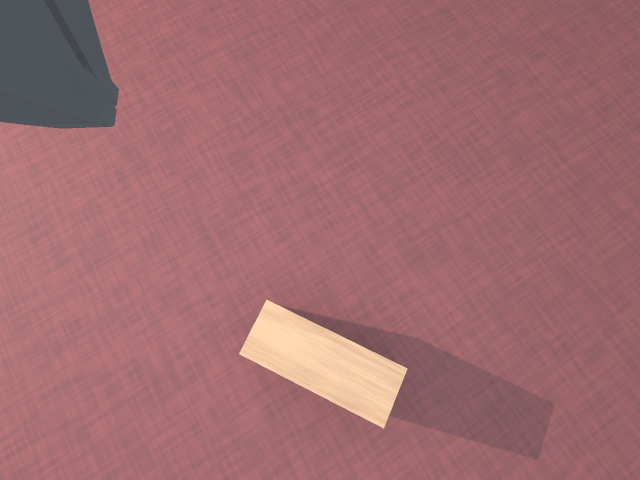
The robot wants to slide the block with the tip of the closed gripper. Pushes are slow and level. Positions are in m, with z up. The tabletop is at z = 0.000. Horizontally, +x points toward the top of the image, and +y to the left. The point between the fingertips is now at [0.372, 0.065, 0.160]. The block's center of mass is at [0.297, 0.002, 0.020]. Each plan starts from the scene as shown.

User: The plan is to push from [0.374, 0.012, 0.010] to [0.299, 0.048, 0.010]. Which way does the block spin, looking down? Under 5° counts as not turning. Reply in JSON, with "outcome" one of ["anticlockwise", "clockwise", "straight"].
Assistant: {"outcome": "anticlockwise"}

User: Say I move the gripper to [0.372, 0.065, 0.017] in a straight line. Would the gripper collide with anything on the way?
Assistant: No.

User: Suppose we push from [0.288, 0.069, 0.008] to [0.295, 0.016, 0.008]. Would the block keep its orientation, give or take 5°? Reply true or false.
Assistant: false

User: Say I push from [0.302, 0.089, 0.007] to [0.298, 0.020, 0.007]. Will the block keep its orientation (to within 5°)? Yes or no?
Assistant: Yes

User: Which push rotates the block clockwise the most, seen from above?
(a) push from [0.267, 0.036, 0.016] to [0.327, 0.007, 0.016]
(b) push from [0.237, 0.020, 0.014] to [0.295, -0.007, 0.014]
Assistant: (a)

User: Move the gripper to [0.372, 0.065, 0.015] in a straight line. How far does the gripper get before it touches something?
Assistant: All the way
